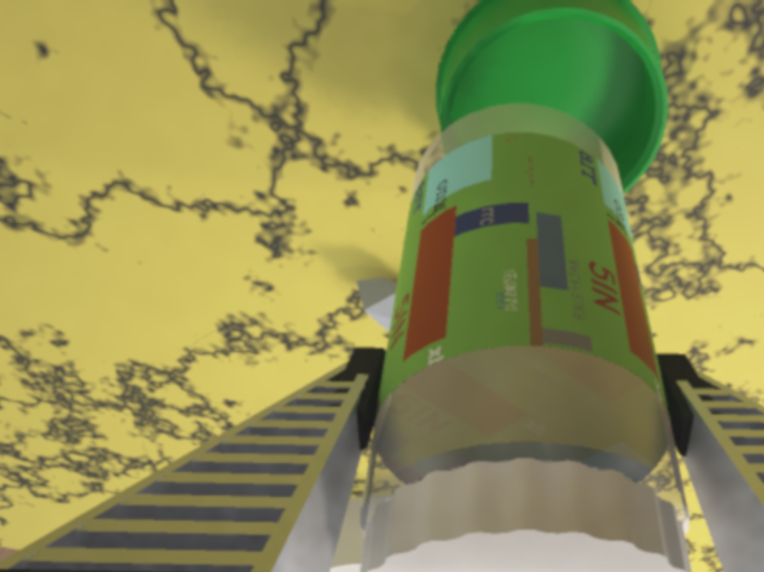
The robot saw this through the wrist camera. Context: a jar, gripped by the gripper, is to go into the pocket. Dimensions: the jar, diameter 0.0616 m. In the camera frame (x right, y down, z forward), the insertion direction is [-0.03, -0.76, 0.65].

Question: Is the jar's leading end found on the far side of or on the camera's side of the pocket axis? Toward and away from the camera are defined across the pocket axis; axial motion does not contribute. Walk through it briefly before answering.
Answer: Leading end at (516, 199), pocket at (553, 129)
Gap along the axis ≈ 24.3 mm
Pushed straight in, it lands at (512, 155)
Its miss has a component of 18.7 px away from the camera
Scale that way ≈ 2.85 px/mm
Offset = 18.7 / 2.85 = 6.6 mm
Final answer: far side
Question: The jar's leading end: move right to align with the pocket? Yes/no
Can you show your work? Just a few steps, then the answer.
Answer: Leading end at (516, 199), pocket at (553, 129)
Gap along the axis ≈ 24.3 mm
Pushed straight in, it lands at (512, 155)
Its miss has a component of 44.6 px left
Scale that way ≈ 3.15 px/mm
Offset = 44.6 / 3.15 = 14.2 mm
Final answer: yes
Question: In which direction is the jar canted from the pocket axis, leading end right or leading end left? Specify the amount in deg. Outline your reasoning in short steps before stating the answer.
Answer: Leading end at (516, 199)
50 mm back along its center line: (518, 316)
If it were straight, that would be at (527, 316)
The difference has a component of 8.4 px left
At about 4.0 px/mm, that's 8.4 / 4.0 = 2.1 mm
Its back end leans asin(2.1 / 50) = 2° that way, so its leading end points right
Final answer: right, 2 degrees
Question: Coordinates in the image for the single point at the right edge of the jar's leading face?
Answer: (612, 186)
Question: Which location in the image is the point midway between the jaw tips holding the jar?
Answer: (519, 368)
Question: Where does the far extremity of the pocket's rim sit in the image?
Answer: (562, 213)
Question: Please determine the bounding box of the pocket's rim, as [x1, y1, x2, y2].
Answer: [451, 21, 656, 214]
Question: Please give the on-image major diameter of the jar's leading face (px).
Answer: 192 px
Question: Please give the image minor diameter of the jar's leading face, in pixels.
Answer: 165 px
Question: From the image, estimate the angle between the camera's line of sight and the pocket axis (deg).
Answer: 30 degrees
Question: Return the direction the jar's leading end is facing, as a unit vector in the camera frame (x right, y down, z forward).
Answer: [0.01, -0.76, 0.65]
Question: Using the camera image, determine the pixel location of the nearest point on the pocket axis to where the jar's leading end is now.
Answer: (561, 172)
